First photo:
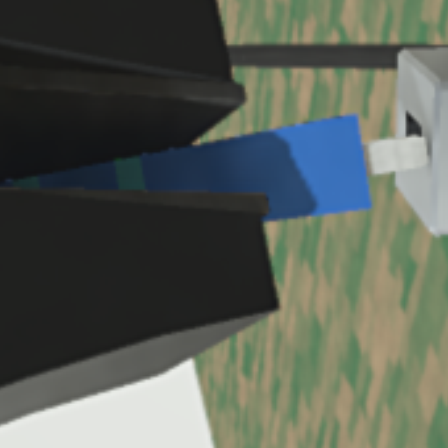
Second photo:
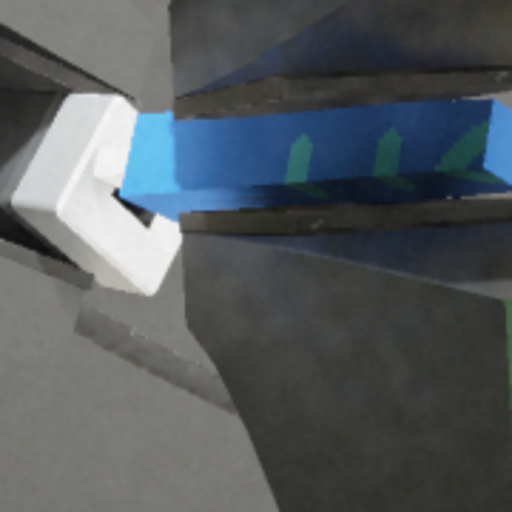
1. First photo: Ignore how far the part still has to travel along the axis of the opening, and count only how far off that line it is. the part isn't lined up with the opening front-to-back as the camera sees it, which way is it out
forward, toward the camera
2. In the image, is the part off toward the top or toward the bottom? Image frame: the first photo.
Bottom
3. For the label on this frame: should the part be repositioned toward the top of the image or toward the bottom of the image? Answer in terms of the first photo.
Top
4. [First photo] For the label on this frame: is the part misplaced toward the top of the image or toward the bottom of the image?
Bottom
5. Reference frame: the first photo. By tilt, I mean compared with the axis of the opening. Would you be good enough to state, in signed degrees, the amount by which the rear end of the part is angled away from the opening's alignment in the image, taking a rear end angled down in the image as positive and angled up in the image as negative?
+8°
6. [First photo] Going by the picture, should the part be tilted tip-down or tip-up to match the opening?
tip-down
